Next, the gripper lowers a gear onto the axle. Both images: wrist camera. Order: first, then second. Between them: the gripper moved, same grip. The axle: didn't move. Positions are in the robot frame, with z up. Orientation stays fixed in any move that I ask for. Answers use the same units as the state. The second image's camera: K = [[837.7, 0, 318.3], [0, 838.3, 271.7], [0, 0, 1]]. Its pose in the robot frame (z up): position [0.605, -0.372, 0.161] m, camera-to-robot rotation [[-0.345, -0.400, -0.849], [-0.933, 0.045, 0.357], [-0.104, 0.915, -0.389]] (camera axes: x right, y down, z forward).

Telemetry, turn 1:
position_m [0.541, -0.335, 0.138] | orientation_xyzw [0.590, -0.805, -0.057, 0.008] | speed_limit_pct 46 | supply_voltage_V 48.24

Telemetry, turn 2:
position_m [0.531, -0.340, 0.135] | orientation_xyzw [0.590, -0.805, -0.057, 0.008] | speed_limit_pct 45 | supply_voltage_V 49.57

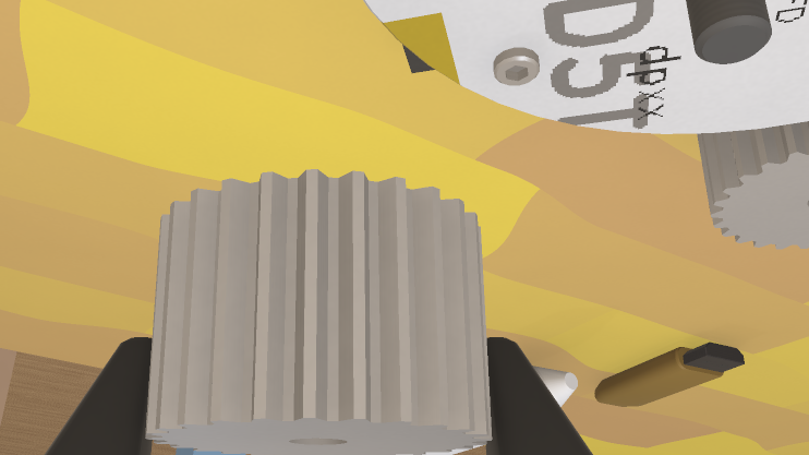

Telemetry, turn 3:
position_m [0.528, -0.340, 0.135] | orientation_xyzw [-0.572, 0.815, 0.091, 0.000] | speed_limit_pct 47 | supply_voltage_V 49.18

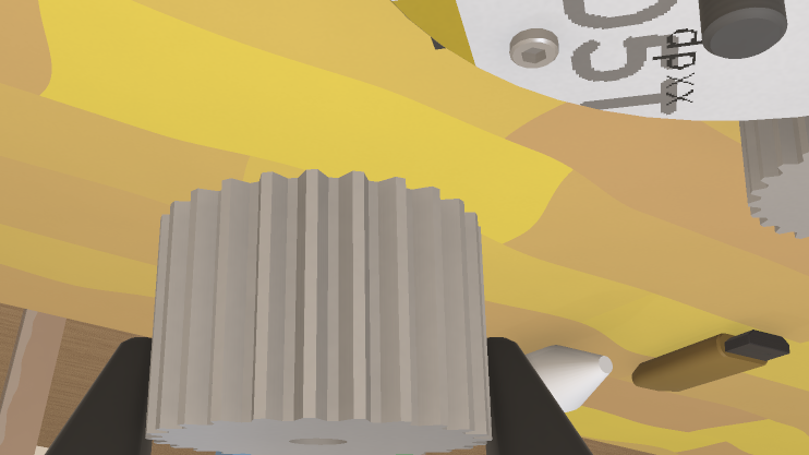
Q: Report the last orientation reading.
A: [-0.572, 0.815, 0.091, 0.000]

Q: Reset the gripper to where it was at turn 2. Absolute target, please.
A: [0.531, -0.340, 0.135]
